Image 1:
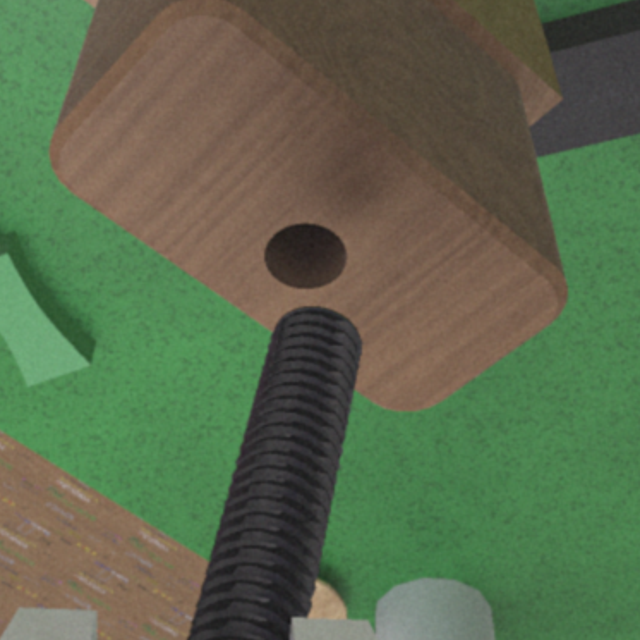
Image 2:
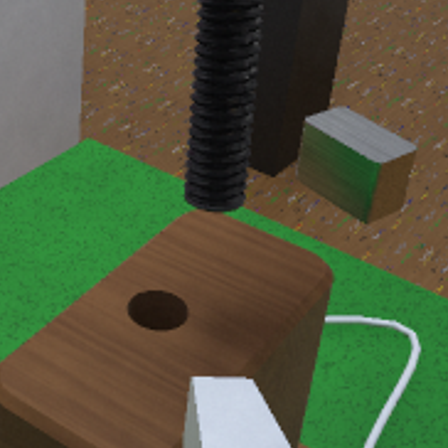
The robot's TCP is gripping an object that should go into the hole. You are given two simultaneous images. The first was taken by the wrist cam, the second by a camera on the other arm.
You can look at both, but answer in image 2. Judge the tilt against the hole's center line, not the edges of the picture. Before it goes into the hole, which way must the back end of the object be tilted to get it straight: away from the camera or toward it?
The back end must be tilted 8.1° toward the camera.

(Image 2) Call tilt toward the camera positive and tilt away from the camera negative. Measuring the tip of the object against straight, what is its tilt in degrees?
+8.1°

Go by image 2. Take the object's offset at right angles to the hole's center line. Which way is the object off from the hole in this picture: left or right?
right

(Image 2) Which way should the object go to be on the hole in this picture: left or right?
left

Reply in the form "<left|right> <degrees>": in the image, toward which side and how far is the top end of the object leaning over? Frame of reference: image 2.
left 2.0
